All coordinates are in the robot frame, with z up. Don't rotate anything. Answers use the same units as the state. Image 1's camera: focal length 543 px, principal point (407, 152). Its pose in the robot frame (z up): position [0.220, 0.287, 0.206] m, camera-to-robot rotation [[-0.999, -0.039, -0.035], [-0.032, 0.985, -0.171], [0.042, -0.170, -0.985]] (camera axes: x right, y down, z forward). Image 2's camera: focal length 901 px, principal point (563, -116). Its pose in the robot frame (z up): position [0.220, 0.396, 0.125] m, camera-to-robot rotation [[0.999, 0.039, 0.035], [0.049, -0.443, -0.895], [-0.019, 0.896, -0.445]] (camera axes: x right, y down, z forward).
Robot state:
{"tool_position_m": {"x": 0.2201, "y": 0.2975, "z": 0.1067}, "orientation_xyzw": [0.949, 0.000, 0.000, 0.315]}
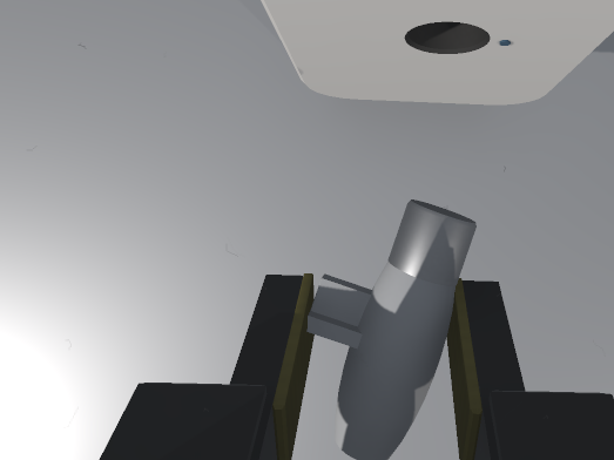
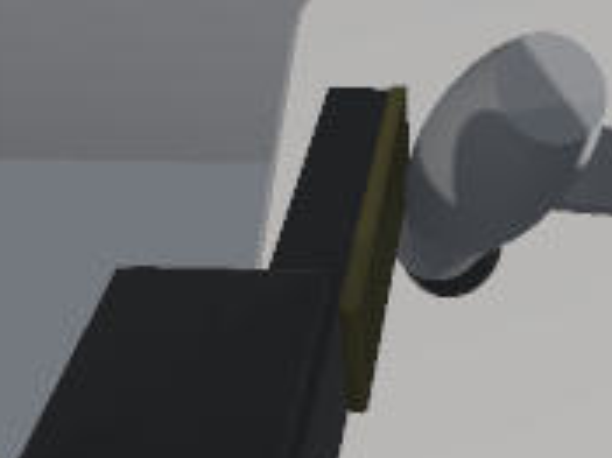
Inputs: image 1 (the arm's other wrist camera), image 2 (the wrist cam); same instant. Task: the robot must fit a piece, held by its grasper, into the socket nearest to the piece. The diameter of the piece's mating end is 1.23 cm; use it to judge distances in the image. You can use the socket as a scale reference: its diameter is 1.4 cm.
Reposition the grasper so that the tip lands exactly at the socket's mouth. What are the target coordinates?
{"x": 0.2199, "y": 0.2665, "z": 0.1058}
